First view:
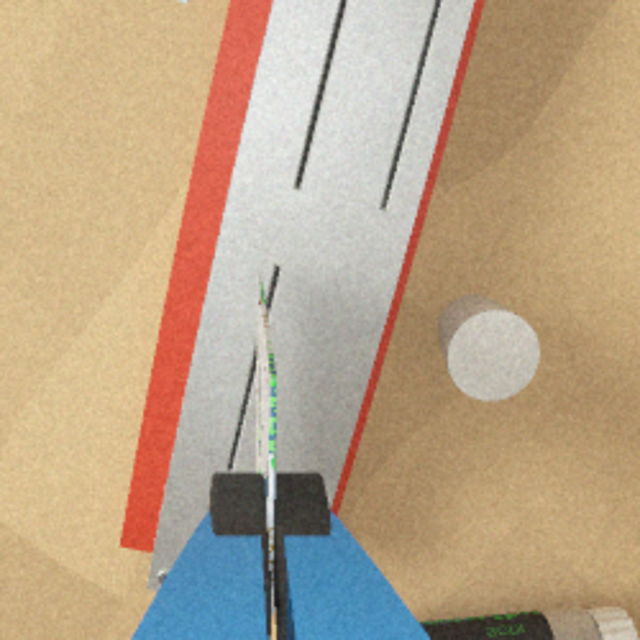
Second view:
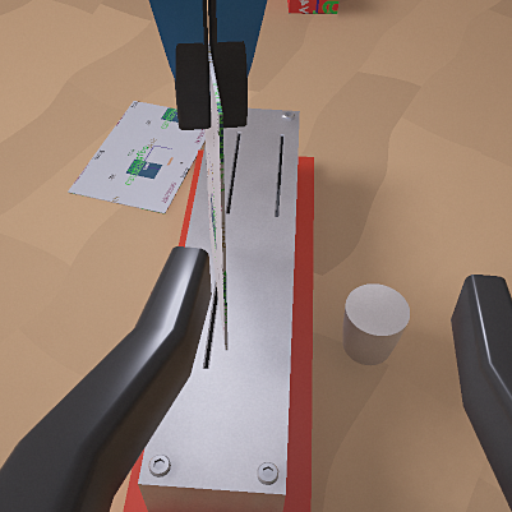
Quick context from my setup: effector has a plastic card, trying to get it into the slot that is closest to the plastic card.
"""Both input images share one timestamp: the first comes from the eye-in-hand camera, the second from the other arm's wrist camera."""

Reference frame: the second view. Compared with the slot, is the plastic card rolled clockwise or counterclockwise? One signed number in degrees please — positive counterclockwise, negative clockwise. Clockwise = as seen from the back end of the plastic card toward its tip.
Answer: 12

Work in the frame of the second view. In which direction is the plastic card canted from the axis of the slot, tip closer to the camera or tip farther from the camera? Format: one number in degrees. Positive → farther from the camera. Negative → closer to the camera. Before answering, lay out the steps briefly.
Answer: If it were straight, the plastic card would be seen about 38° from end-on
It's seen about 42° from end-on
Its back end leans 42 - 38 = 4° farther from the camera, so its tip points closer to the camera
=> -4

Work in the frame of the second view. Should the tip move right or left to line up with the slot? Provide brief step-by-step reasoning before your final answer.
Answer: Tip at [218, 288], slot at [215, 302]
Gap along the axis ≈ 8.2 mm
Pushed straight in, it lands at [218, 302]
Its miss has a component of 3.5 px right
Scale that way ≈ 2.77 px/mm
Offset = 3.5 / 2.77 = 1.3 mm
=> left
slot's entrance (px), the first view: [252, 373]
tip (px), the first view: [258, 385]
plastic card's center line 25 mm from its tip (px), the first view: [260, 420]
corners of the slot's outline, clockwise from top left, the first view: [274, 270], [279, 271], [232, 468], [227, 467]
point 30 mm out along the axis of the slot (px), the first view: [253, 420]
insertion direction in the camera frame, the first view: [-0.01, -0.48, 0.88]
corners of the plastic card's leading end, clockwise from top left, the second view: [210, 239], [212, 238], [227, 347], [224, 347]
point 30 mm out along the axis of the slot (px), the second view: [212, 246]
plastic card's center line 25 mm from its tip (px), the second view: [216, 236]
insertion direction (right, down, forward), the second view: [-0.03, 0.64, 0.77]
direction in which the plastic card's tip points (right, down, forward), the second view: [-0.03, 0.69, 0.73]
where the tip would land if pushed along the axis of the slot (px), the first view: [257, 374]
